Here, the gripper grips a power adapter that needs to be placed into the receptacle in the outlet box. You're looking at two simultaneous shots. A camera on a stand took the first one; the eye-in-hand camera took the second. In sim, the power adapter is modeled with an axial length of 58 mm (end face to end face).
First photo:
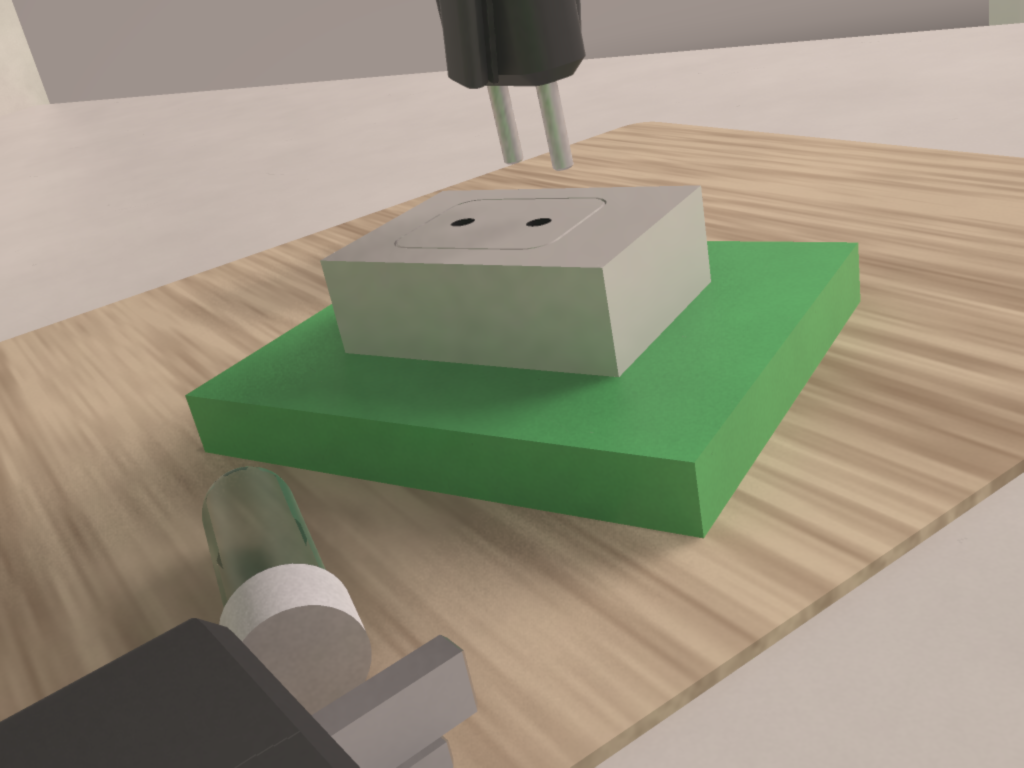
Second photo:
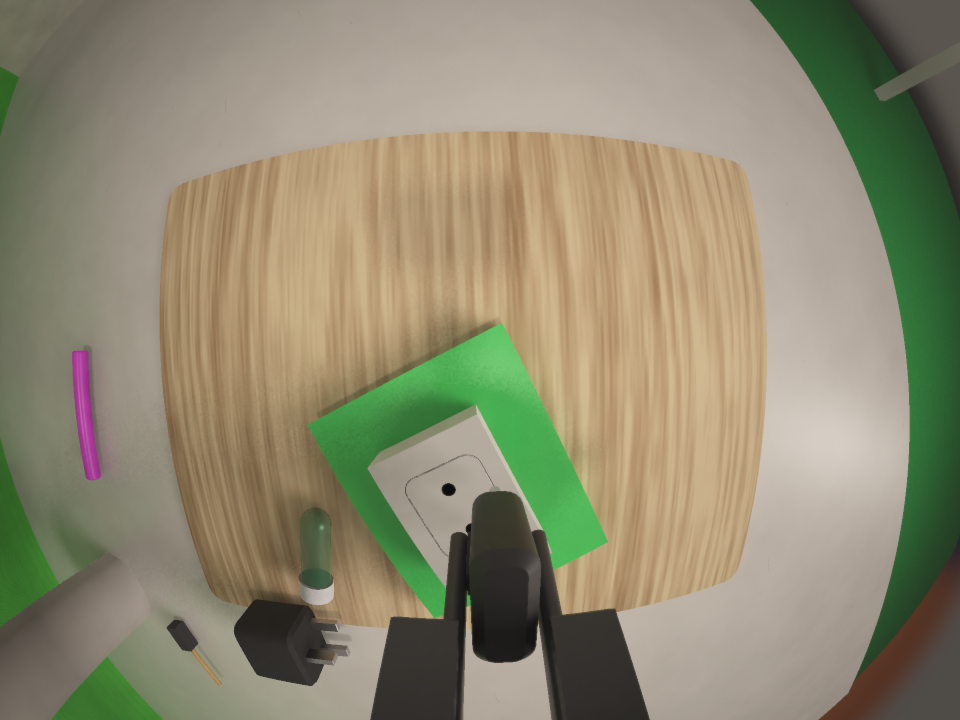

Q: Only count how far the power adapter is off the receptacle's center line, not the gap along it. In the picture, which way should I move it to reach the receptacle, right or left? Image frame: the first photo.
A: left

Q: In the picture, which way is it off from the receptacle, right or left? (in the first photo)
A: right

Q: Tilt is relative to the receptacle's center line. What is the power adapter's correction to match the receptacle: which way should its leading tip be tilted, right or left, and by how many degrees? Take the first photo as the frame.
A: Left, 2 degrees

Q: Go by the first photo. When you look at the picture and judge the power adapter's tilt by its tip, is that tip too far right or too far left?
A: The tip is too far right.

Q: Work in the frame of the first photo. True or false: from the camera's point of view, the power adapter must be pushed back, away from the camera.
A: False
